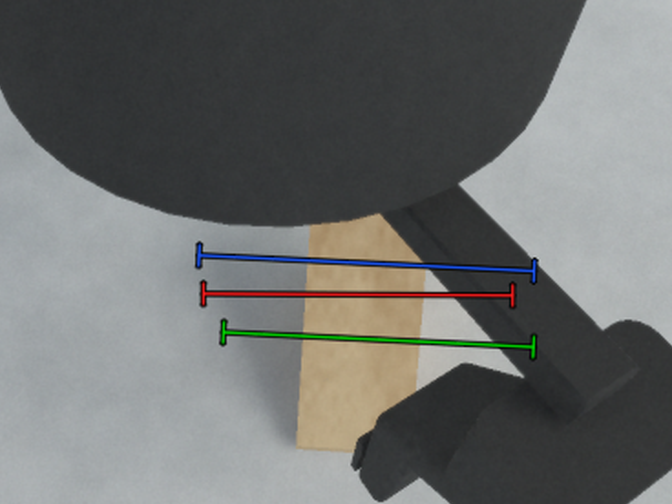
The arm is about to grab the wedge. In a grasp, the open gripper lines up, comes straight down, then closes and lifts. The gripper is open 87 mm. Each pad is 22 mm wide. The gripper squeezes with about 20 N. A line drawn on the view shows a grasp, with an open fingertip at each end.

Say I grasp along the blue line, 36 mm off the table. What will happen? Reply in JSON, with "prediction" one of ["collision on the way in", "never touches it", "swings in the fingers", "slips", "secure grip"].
{"prediction": "secure grip"}
